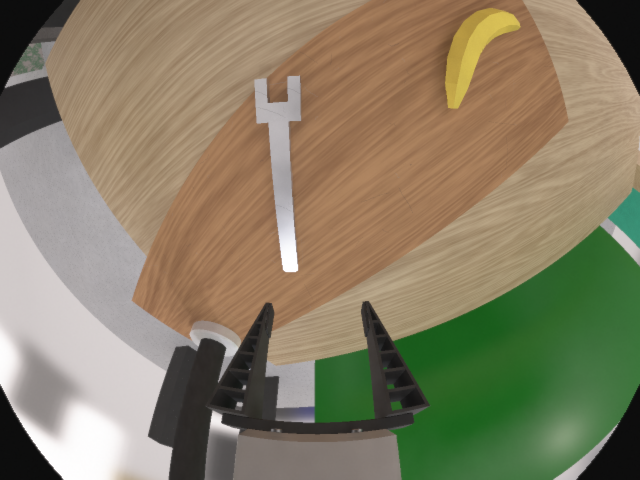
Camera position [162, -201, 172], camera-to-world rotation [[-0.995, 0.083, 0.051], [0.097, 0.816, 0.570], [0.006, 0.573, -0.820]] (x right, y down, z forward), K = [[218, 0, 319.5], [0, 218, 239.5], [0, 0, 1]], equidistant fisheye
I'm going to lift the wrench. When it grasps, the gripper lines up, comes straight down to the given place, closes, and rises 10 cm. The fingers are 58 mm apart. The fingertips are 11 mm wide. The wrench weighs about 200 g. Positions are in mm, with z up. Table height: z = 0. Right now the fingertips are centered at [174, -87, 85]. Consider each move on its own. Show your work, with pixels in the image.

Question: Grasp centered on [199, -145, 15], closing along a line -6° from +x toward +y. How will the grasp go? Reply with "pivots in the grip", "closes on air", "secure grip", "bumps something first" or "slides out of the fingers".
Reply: Open fingertips: [242, 187] and [315, 186]
Their height above the table: 15 mm
Way in: clear.
Between the pads: nothing. They close 7 mm short of it.
Answer: closes on air

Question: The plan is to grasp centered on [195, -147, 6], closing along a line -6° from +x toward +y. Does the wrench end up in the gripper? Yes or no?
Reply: Open fingertips: [249, 181] and [320, 180]
Their height above the table: 6 mm
Way in: clear.
The fingers overlap it by 3 mm from their tips.
Width at the pads: 14 mm
Once gripped, the pads press on it head-on.
Weight: about 200 g
Center of mass: [282, 178], 1 mm horizontally from the middle of where it's gripped
The pads can hold that.
Answer: Yes

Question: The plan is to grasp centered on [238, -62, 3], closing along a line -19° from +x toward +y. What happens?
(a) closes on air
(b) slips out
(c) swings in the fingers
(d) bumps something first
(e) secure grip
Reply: Open fingertips: [232, 256] and [286, 266]
Their height above the table: 3 mm
Way in: a finger hits the wrench at [286, 266].
Answer: d
